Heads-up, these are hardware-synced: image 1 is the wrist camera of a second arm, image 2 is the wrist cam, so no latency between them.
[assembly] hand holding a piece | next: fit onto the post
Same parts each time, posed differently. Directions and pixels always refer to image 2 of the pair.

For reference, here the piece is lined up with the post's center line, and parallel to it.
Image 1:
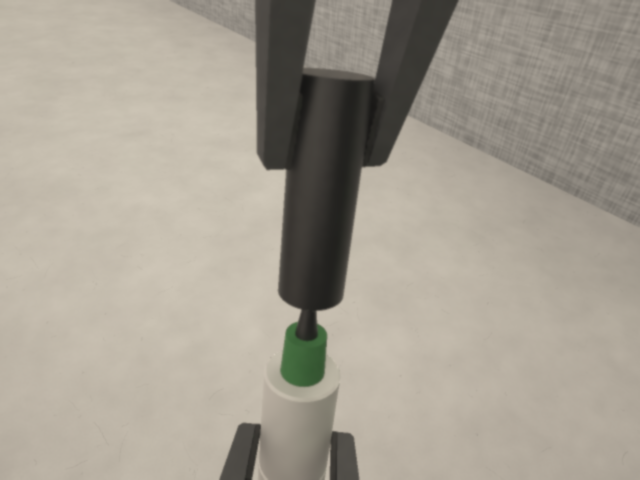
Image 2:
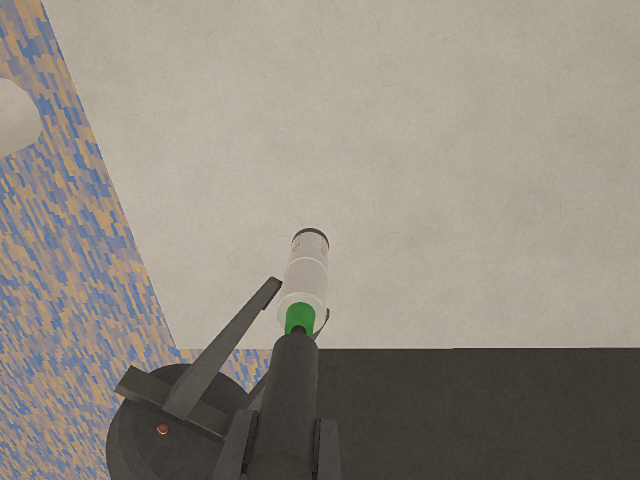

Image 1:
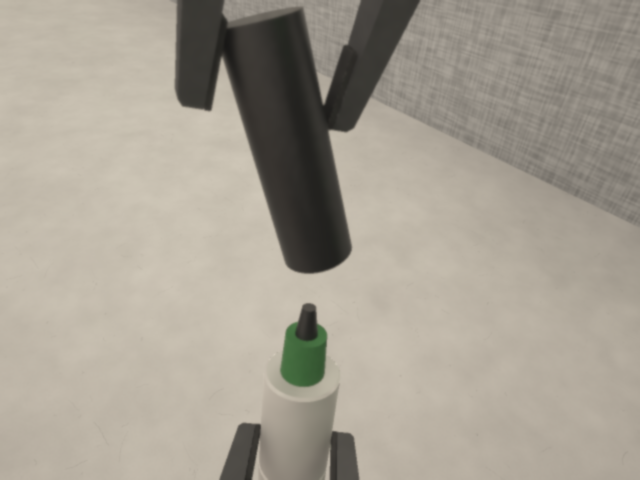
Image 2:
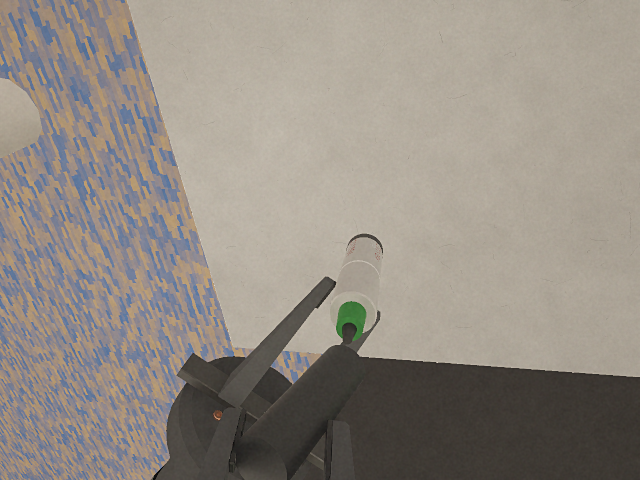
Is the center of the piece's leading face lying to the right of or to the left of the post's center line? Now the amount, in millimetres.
0.6 mm right
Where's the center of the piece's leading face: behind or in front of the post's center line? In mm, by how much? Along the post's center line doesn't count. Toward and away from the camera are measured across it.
0.5 mm behind
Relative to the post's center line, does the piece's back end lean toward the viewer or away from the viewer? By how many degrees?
1 deg toward
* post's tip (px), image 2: (347, 340)
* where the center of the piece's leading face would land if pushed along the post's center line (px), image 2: (348, 341)

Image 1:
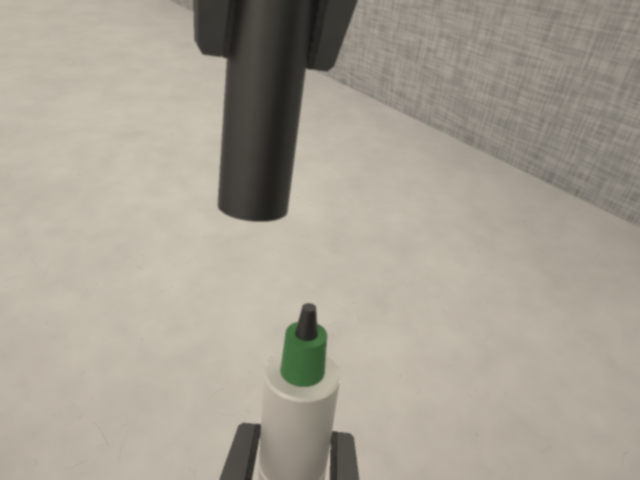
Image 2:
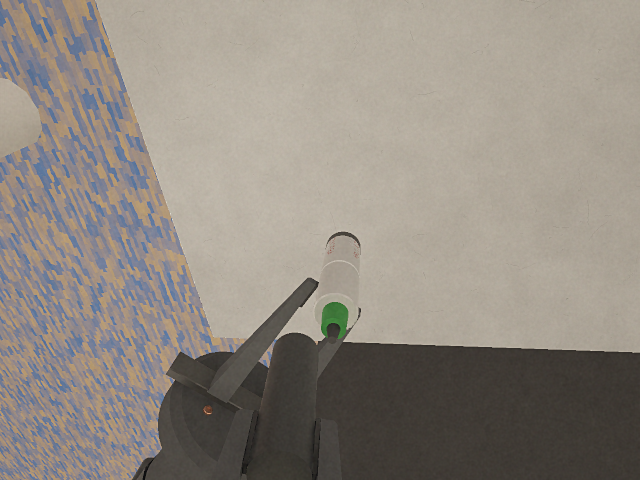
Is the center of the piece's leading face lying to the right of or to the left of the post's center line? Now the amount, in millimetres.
11.7 mm left
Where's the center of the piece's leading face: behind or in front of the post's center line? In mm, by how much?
8.2 mm in front
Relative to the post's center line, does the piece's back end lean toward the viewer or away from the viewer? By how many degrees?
2 deg toward
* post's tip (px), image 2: (332, 340)
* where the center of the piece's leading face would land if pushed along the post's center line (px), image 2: (304, 316)
